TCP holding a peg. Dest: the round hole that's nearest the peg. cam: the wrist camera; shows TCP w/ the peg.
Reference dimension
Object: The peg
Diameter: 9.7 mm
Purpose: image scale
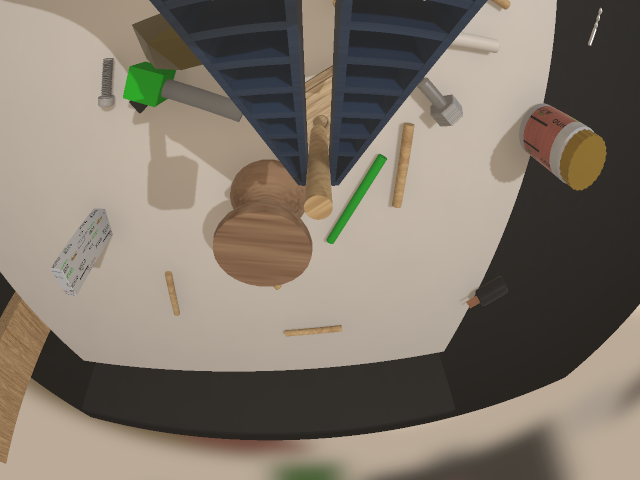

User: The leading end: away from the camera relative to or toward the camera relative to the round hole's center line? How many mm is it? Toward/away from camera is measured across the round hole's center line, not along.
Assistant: Toward, 3.0 mm
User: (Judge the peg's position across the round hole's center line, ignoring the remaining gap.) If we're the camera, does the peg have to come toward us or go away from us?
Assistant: away from us
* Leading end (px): (318,133)
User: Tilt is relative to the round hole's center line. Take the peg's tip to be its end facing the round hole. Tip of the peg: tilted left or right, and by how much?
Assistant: Right by 3°
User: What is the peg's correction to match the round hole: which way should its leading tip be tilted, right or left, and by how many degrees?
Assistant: Left, 3 degrees
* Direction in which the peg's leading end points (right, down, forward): [0.00, -0.64, 0.76]
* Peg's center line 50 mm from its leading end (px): (318,166)
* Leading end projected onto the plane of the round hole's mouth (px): (316,119)
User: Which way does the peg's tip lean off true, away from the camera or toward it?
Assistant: Away
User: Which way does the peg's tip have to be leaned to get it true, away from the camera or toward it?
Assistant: Toward
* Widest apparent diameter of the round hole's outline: 15 px
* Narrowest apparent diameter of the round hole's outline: 14 px
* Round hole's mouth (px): (320,123)
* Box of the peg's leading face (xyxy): [310, 125, 326, 140]
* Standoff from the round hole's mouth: 28.1 mm
